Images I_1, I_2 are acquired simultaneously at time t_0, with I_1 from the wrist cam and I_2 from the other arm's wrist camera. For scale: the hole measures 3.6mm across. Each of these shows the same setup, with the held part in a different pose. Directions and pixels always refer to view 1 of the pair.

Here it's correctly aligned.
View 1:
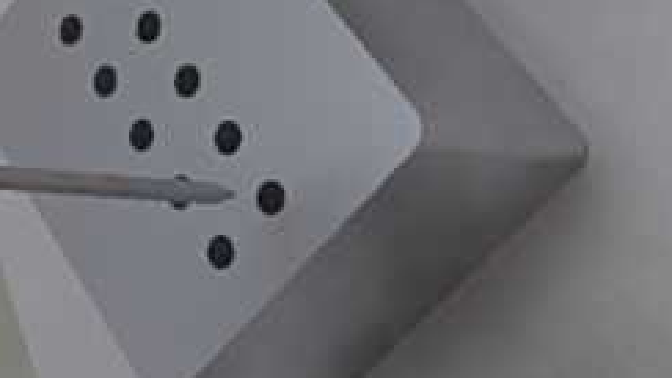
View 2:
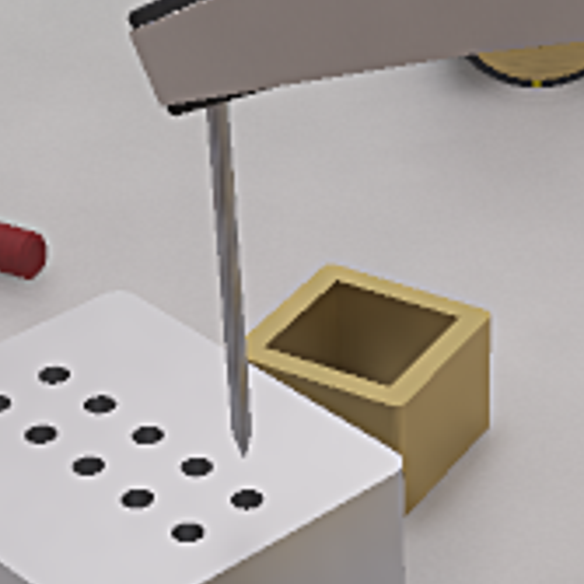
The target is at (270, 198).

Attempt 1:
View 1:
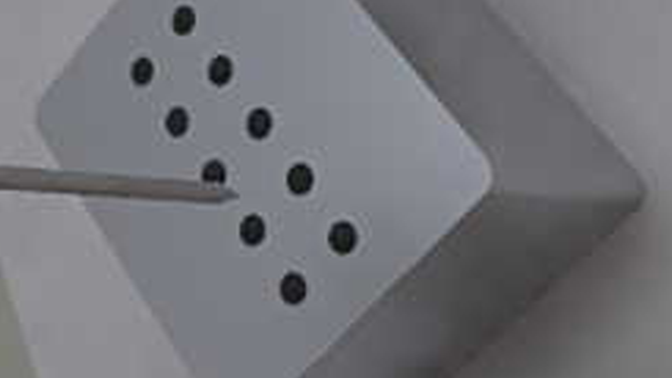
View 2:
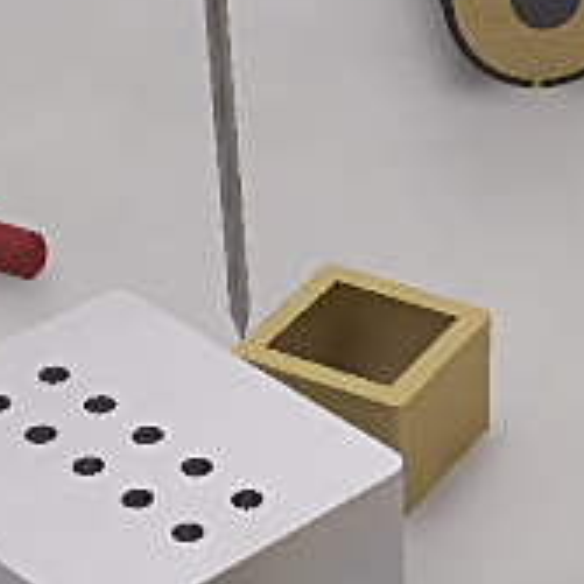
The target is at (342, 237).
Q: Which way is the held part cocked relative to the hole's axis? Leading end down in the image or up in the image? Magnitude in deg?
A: 0°
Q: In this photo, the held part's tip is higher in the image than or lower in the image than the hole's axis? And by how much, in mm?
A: higher, 3.6 mm
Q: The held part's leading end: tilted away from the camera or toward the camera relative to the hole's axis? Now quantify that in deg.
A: 0°
